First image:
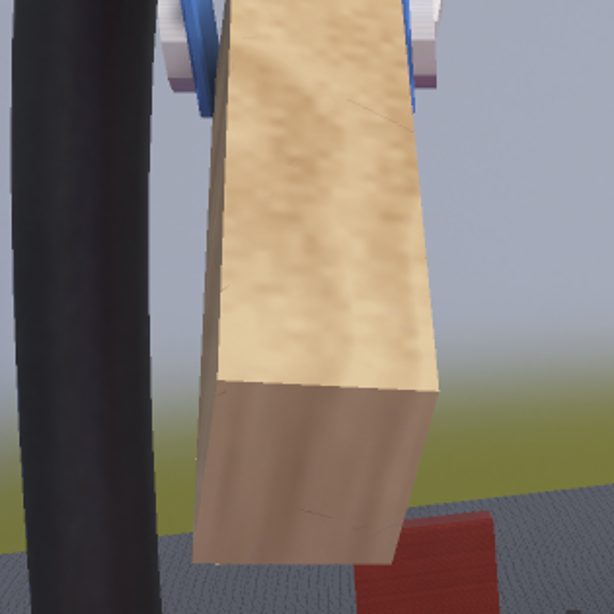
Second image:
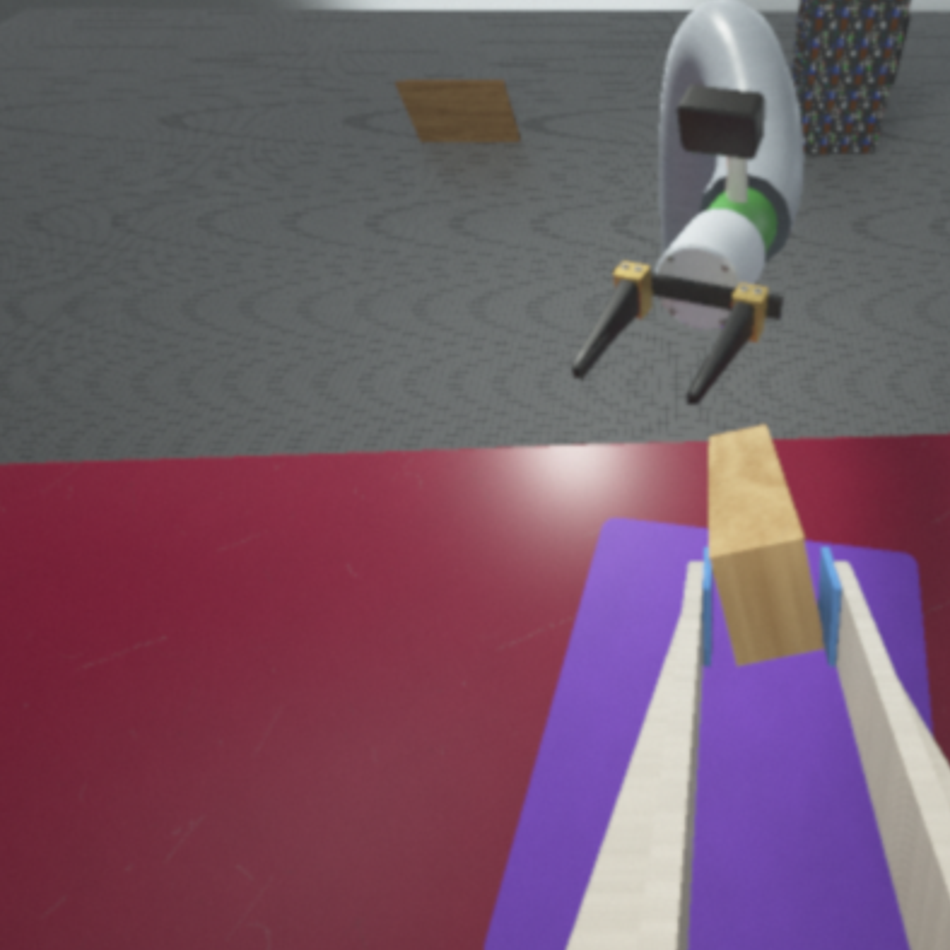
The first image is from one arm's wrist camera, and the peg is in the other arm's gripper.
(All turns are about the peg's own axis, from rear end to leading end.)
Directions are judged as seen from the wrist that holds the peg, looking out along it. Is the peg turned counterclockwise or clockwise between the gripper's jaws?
Counterclockwise
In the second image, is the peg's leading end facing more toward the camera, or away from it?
Away
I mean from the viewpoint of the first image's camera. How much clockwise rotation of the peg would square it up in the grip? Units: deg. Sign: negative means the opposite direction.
-12
